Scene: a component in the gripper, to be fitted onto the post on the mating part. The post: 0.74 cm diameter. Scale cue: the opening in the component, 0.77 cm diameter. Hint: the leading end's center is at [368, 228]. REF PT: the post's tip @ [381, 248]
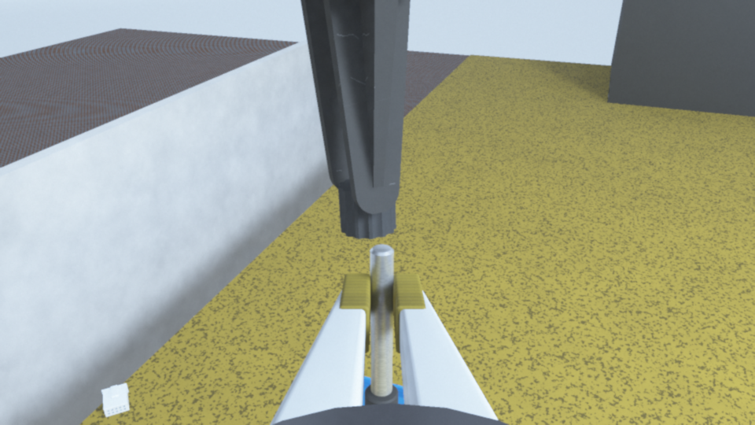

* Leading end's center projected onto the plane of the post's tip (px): [368, 242]
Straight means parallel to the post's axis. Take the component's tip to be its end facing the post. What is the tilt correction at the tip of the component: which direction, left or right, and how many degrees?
Left, 2°
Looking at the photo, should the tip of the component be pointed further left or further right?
It should be pointed further left.
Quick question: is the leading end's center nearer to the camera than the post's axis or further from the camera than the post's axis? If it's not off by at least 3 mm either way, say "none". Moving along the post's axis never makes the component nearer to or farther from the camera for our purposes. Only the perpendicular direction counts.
Further
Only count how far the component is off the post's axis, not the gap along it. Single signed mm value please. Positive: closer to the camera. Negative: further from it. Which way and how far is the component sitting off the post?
-4.0
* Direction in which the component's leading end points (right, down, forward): [0.04, 0.94, 0.34]
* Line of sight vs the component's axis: 68 degrees
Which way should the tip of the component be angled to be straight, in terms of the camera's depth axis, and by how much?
Away from the camera, 2°
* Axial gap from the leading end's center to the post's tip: 4.9 mm
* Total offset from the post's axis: 5.8 mm
